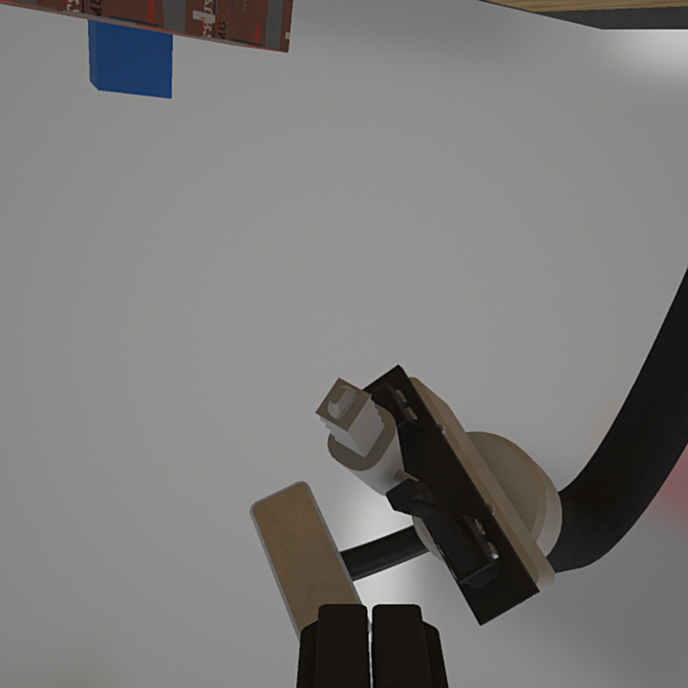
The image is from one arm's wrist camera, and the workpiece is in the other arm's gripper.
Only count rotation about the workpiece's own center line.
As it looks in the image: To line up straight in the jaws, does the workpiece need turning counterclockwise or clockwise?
Clockwise
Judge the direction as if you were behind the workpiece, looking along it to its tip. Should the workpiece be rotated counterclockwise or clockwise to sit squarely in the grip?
Counterclockwise
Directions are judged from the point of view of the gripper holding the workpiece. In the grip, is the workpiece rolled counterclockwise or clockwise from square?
Clockwise
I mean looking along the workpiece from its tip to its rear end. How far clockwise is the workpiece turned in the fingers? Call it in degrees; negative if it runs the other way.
-30
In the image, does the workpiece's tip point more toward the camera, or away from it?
Toward
